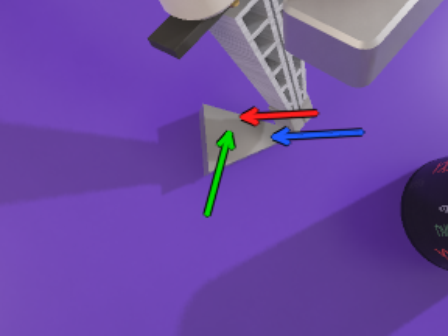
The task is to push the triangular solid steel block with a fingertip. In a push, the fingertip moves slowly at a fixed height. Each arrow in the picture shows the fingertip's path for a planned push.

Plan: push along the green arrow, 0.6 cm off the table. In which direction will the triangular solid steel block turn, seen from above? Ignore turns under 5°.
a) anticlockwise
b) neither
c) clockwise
c
